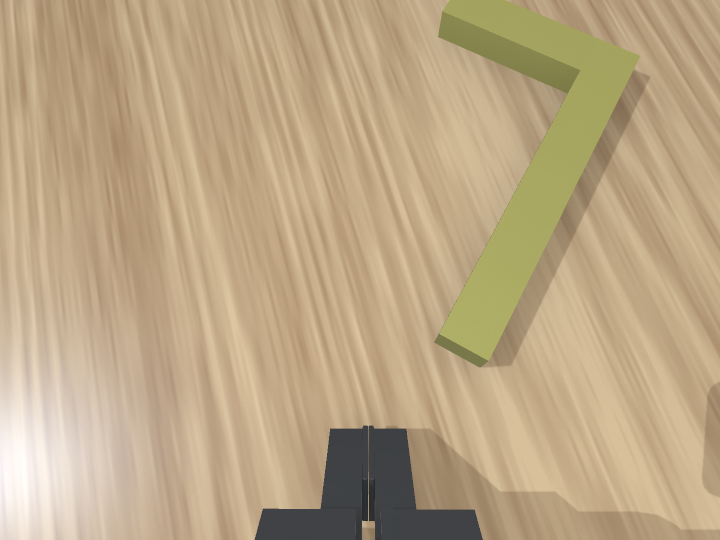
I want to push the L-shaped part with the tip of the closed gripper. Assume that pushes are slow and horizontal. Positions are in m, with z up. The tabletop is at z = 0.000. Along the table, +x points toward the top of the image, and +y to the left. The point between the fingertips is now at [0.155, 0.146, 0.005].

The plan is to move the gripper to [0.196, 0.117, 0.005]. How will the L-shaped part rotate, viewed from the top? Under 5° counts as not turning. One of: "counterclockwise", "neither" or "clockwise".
neither

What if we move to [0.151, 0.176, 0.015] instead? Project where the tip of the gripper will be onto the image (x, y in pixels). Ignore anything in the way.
[244, 462]
